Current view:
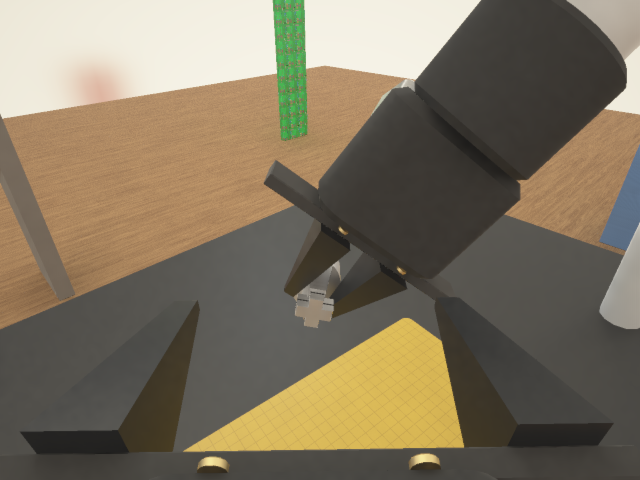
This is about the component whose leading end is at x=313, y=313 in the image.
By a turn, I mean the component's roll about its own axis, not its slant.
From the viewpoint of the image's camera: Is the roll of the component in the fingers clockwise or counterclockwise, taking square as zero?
Counterclockwise

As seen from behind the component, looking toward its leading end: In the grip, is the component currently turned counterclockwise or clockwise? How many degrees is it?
26° clockwise

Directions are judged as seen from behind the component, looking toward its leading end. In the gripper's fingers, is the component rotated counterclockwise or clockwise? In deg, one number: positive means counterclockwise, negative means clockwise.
-26
